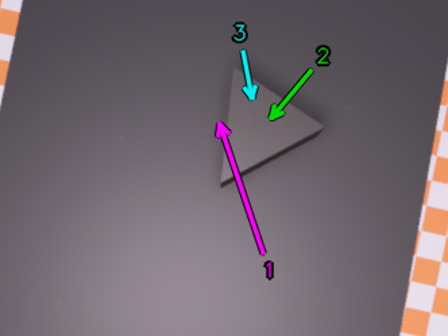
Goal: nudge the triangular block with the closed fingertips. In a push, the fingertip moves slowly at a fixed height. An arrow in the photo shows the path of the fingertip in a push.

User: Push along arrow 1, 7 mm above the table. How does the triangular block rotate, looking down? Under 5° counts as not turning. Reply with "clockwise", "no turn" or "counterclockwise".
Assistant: clockwise
